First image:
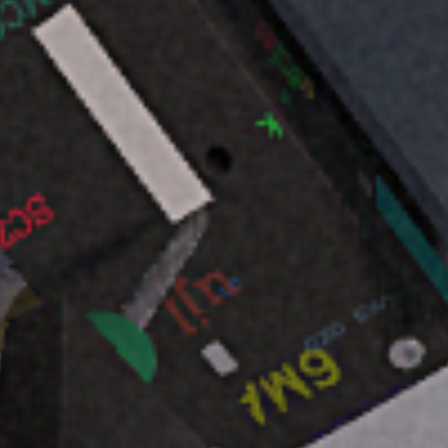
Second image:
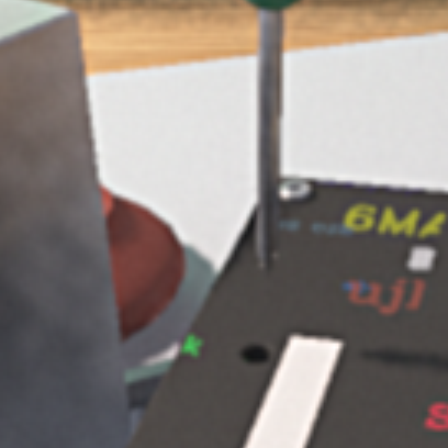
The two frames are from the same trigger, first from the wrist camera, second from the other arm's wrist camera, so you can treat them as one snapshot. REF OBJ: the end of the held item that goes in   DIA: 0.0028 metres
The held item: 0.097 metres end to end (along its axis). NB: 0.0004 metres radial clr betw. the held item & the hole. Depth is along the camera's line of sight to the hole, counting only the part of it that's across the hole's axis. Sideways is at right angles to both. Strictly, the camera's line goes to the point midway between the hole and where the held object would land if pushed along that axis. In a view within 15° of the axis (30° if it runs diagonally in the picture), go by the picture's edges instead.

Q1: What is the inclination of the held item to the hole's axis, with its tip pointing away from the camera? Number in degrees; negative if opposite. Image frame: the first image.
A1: -4
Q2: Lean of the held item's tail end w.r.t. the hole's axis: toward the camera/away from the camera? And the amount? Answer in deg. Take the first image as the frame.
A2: away, 4°
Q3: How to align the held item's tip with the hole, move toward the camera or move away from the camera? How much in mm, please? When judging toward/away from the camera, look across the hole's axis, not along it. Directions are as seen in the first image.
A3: toward, 2.4 mm
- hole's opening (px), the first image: (217, 161)
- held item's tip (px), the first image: (205, 207)
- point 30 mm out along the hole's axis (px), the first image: (177, 242)
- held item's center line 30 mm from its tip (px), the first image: (134, 316)
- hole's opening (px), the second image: (257, 353)
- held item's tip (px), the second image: (267, 273)
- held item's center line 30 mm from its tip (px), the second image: (270, 53)
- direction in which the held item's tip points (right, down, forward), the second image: [-0.09, 0.82, 0.57]
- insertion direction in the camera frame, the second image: [0.00, 0.84, 0.55]
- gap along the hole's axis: 10.9 mm
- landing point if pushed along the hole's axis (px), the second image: (273, 343)
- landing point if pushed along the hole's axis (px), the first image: (217, 181)
